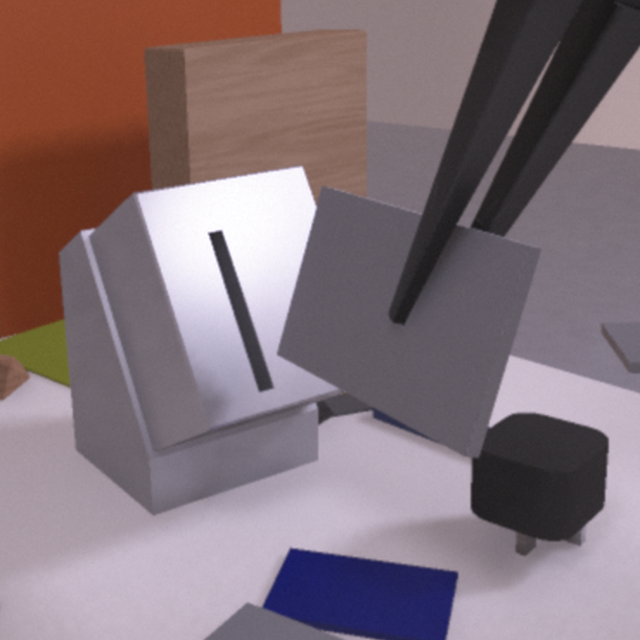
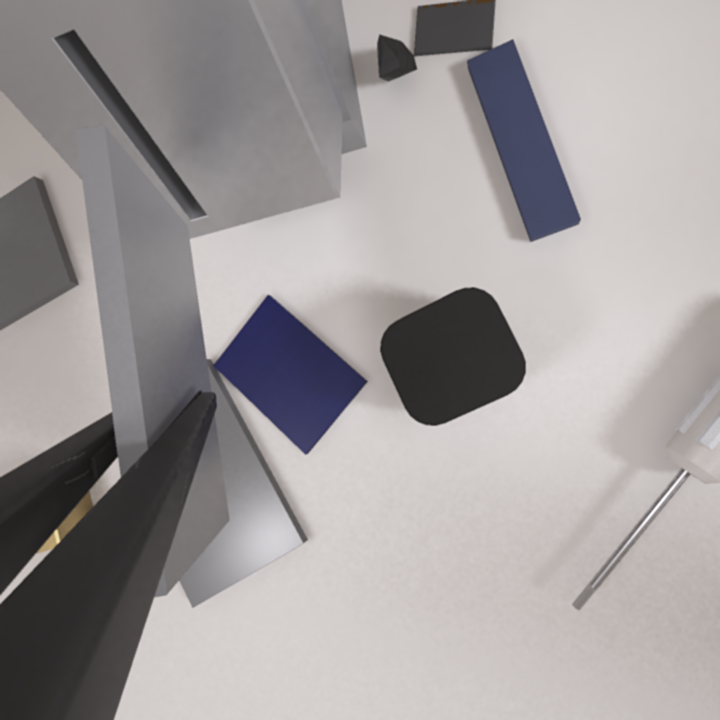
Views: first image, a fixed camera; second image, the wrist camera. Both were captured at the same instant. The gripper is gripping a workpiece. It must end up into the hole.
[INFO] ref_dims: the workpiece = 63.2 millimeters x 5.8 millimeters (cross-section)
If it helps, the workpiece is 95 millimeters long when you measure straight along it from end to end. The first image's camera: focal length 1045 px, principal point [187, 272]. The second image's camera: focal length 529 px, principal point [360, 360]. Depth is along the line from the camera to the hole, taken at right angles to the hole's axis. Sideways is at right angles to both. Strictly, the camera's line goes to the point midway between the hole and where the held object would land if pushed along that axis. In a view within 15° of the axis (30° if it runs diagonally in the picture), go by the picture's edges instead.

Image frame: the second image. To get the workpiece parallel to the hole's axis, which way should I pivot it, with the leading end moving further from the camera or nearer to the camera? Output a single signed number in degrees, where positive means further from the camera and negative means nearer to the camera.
+22

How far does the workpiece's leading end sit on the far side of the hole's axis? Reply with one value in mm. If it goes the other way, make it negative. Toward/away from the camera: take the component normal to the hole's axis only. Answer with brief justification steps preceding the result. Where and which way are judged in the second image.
The second image: leading end at [144, 187], hole at [141, 140]
The first image: leading end at [304, 272], hole at [240, 309]
Let g be the gap along the axis, d the offset away from the second image's camera, and s the offset to the right in the second image
s ≈ 4.8 mm
In the second image it looks 10.7 mm out along the axis: 0.62 g + 0.79 d - 0.02 s = 10.7
In the first image it looks 26.8 mm out along the axis: 0.53 g - 0.77 d + 0.35 s = 26.8
Solving: g = 31.4 mm, d = -11.0 mm
Answer: -11.0

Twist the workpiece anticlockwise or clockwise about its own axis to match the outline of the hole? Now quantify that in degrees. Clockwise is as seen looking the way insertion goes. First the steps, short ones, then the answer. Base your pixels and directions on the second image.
Across its leading end, its midline runs from [133, 189] to [155, 186]
Matched to the hole, that would run from [135, 190] to [153, 185]
So it's rolled about 19° clockwise
Answer: Anticlockwise, 19 degrees

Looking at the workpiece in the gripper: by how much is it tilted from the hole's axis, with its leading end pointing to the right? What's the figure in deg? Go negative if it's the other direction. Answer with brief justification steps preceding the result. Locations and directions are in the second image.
Leading end at [144, 187]
50 mm back along its center line: [170, 375]
If it were straight, that would be at [90, 340]
The difference has a component of 93.6 px to the right
At about 4.6 px/mm, that's 93.6 / 4.6 = 20.3 mm
Its rear end leans asin(20.3 / 50) = 24° that way, so its leading end points to the left
Answer: -24
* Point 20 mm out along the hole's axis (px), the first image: [265, 294]
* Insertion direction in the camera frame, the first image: [-0.42, 0.30, 0.86]
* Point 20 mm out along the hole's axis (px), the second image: [125, 181]
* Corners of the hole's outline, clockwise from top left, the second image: [53, 38], [73, 29], [207, 215], [190, 220]
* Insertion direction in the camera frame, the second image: [-0.01, -0.82, 0.57]
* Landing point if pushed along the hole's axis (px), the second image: [168, 120]
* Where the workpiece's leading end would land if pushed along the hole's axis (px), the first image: [263, 296]
